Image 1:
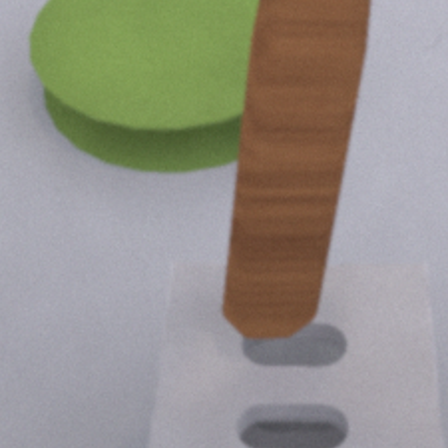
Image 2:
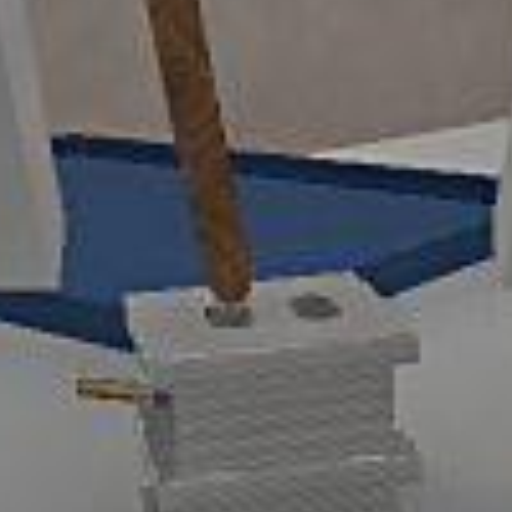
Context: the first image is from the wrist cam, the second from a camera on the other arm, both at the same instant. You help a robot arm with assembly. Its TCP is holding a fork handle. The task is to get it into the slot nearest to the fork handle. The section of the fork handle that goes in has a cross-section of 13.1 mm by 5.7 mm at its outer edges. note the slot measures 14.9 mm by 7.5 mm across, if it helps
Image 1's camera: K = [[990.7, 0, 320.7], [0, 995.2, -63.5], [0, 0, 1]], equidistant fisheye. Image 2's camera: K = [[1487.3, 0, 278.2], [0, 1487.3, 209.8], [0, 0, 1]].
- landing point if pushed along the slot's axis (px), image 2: (233, 321)
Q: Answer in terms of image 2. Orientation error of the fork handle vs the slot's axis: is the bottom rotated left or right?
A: right
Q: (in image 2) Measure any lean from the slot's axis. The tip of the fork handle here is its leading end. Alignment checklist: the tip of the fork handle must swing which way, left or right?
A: left
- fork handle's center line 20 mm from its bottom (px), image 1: (282, 225)
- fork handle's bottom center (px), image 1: (267, 329)
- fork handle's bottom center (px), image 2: (232, 299)
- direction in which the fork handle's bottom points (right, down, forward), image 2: [0.19, 0.98, 0.10]
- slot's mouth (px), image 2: (230, 315)
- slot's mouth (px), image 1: (294, 344)
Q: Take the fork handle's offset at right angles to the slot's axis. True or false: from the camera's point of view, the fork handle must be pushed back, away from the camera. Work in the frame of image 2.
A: True
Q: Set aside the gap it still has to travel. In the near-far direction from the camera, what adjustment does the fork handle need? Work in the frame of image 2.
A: Move it farther from the camera.
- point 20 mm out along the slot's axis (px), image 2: (223, 192)
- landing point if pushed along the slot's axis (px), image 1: (268, 343)
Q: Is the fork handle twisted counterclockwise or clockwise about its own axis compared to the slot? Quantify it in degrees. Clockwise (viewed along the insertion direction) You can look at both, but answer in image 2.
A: 9.8 degrees counterclockwise
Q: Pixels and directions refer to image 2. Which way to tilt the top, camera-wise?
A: Toward the camera.
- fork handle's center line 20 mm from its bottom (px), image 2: (207, 174)
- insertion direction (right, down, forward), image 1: [0.00, 0.84, 0.54]
